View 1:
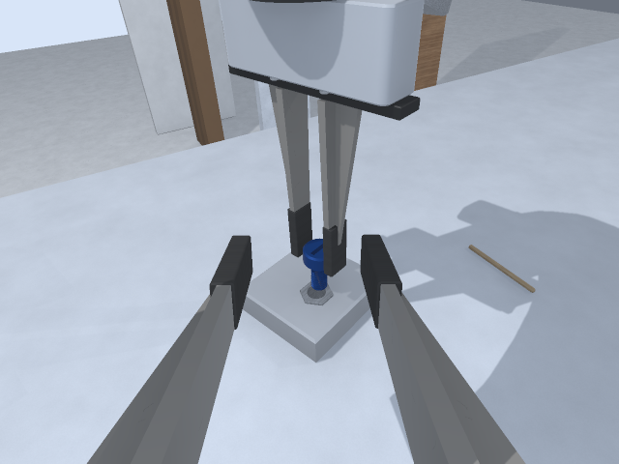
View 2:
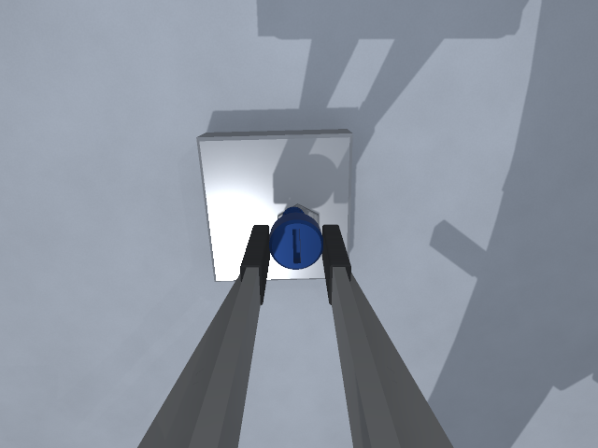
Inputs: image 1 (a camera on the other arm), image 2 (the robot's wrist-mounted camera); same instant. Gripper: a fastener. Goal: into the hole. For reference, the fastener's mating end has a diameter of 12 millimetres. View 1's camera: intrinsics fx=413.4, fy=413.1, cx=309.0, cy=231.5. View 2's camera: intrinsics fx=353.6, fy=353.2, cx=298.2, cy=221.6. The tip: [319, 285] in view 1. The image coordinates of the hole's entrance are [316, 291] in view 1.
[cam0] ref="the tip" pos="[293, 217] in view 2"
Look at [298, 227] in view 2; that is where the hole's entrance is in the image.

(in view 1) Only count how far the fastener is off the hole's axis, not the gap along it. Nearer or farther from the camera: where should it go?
nearer
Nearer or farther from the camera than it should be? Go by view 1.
farther
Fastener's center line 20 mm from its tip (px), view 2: [295, 232]
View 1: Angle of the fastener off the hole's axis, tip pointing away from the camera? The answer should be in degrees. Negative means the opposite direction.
2
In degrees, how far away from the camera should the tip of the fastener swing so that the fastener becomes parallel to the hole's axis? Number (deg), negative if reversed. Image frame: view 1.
-2
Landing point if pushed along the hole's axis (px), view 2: [293, 216]
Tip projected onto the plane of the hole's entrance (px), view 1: [319, 285]
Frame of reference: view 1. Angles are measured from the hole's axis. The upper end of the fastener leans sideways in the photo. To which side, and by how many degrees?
Right, 2°
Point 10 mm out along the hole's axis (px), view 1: [316, 281]
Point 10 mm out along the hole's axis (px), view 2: [298, 234]
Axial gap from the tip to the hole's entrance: 1 mm
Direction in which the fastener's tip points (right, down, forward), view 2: [-0.05, -0.35, 0.93]
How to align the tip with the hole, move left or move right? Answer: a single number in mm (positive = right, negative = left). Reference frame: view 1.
-2
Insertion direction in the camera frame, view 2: [-0.01, -0.36, 0.93]
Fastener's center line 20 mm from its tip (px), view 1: [319, 265]
